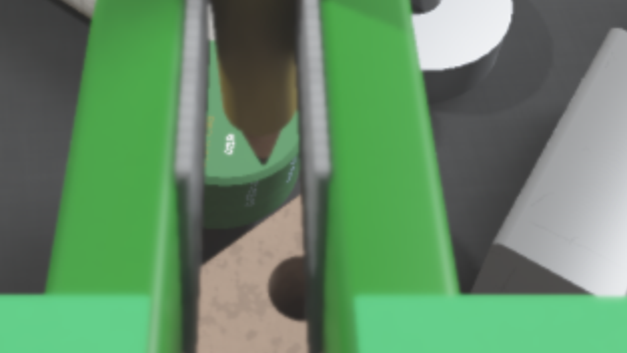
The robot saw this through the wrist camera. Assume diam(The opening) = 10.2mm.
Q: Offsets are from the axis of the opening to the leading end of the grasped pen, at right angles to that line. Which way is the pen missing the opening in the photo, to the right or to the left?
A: It's missing it to the left.
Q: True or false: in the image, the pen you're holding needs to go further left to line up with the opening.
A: False
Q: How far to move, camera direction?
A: 5.9 mm toward the camera.
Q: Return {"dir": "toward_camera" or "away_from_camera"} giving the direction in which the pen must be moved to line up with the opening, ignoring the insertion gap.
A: {"dir": "toward_camera"}
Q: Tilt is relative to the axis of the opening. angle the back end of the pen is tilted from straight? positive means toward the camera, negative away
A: +9°
